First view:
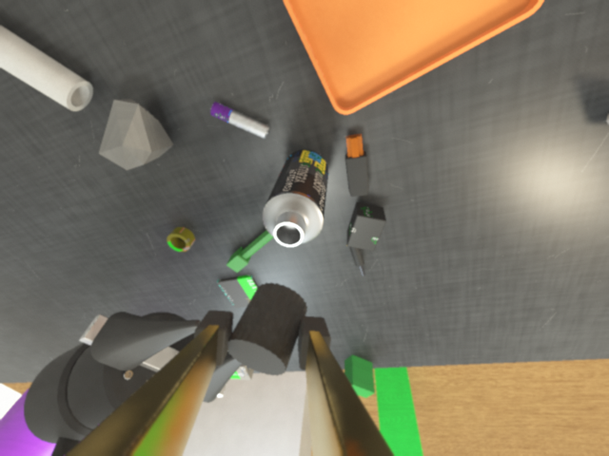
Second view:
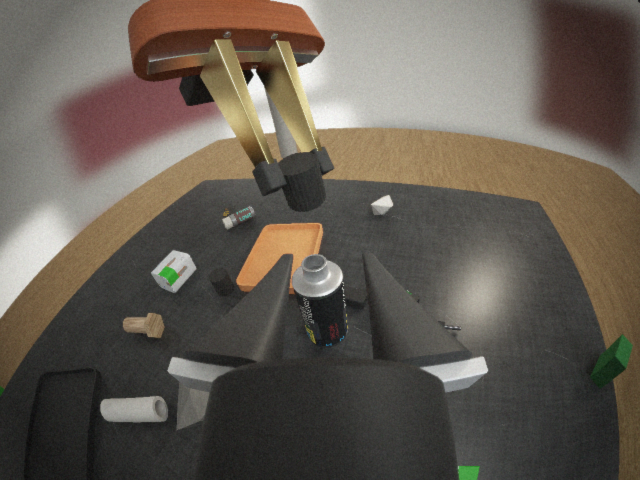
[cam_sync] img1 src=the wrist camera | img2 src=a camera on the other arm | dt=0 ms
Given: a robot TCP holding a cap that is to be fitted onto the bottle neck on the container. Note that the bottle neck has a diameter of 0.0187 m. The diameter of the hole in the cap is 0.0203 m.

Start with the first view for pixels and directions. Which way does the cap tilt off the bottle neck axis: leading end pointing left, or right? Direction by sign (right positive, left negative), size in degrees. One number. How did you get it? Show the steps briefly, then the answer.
Leading end at (281, 301)
20 mm back along its center line: (262, 342)
If it were straight, that would be at (271, 343)
The difference has a component of 8.9 px left
At about 2.6 px/mm, that's 8.9 / 2.6 = 3.4 mm
Its back end leans asin(3.4 / 20) = 10° that way, so its leading end points right
Answer: 10
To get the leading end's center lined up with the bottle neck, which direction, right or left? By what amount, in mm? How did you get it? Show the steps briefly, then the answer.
Leading end at (281, 301), bottle neck at (288, 235)
Gap along the axis ≈ 48.8 mm
Pushed straight on, it lands at (296, 234)
Its miss has a component of 8.0 px right
Scale that way ≈ 1.69 px/mm
Offset = 8.0 / 1.69 = 4.7 mm
Answer: left, 4.7 mm
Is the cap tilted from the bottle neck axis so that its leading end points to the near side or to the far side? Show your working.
Leading end at (281, 301)
20 mm back along its center line: (262, 342)
If it were straight, that would be at (271, 343)
The difference has a component of 2.9 px to the far side
At about 1.39 px/mm, that's 2.9 / 1.39 = 2.1 mm
Its back end leans asin(2.1 / 20) = 6° that way, so its leading end points to the near side
Answer: near side
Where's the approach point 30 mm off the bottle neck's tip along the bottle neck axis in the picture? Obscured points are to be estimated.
(278, 271)
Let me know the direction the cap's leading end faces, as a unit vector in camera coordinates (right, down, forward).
[0.31, -0.61, 0.73]
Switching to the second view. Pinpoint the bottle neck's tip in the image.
(313, 262)
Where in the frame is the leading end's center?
(306, 198)
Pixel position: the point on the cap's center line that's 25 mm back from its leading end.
(296, 164)
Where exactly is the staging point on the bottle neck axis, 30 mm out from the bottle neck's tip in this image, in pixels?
(307, 227)
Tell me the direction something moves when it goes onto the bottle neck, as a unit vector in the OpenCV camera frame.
[0.14, 0.78, 0.61]
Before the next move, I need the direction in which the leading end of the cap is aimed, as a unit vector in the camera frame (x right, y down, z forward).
[0.20, 0.64, 0.74]
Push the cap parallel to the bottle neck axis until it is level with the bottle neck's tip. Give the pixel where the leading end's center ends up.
(317, 257)
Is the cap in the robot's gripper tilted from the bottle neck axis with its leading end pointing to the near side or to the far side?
far side
